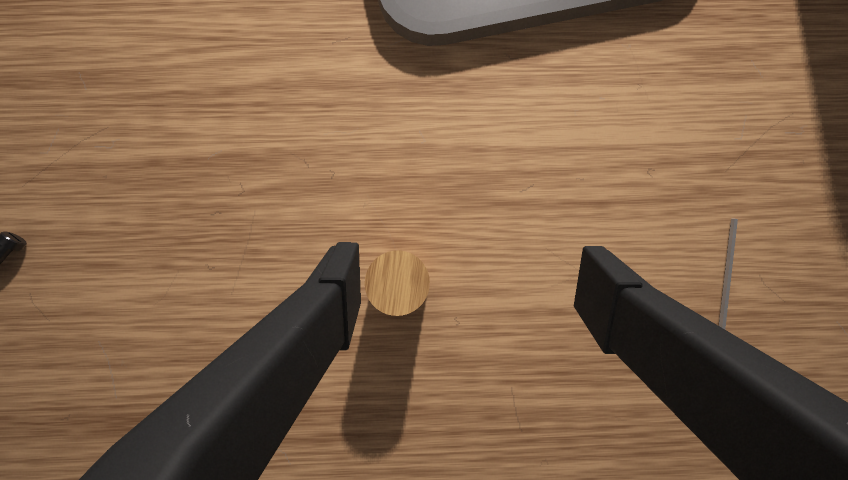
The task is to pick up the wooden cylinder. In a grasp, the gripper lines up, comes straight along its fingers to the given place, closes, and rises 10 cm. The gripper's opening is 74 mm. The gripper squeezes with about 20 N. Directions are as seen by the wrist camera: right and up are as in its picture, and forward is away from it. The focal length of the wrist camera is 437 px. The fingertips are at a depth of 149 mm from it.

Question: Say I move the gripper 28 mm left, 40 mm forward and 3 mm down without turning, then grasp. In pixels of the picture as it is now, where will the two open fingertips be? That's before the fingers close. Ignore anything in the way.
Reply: (309, 273) and (480, 276)

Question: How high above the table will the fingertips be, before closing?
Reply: 41 mm

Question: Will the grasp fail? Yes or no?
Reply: Yes

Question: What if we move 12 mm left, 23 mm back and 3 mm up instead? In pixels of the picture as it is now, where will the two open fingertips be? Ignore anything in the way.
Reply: (305, 270) and (563, 274)

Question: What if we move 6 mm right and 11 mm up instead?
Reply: (378, 242) and (595, 245)

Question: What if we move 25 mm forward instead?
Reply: (369, 269) and (555, 271)

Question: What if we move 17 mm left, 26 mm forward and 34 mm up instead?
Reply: (328, 184) and (513, 187)
